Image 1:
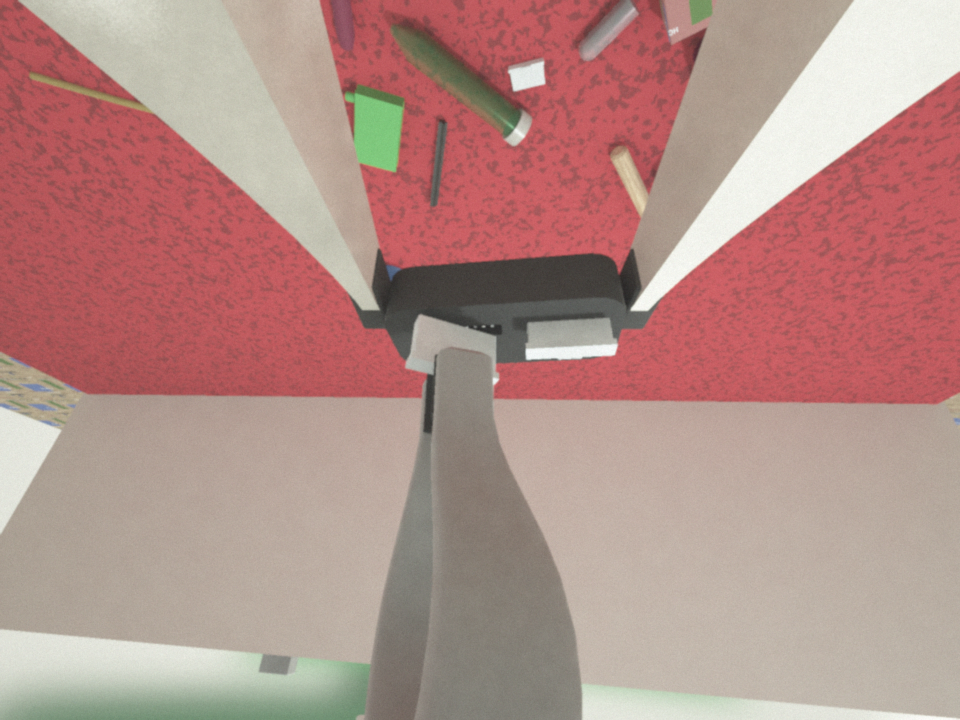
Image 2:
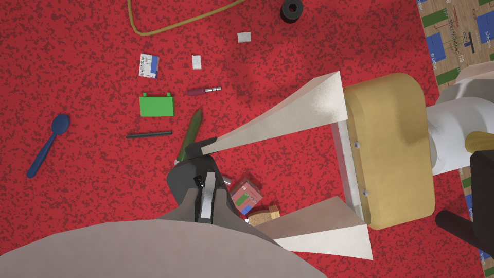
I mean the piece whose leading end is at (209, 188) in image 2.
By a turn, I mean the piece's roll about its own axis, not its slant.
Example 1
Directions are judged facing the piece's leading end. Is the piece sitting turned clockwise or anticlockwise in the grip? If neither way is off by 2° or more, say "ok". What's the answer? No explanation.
Anticlockwise
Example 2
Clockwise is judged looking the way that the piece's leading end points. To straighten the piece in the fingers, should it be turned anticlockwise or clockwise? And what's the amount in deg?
4.6° anticlockwise
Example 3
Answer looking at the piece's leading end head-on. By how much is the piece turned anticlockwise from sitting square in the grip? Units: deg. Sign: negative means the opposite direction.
4.6
